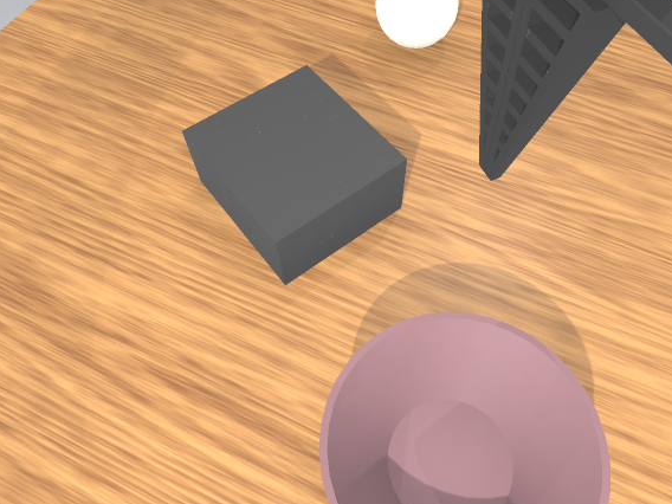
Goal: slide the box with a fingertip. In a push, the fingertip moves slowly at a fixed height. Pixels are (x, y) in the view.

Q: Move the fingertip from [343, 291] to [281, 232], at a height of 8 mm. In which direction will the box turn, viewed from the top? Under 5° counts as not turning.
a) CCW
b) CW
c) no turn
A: b
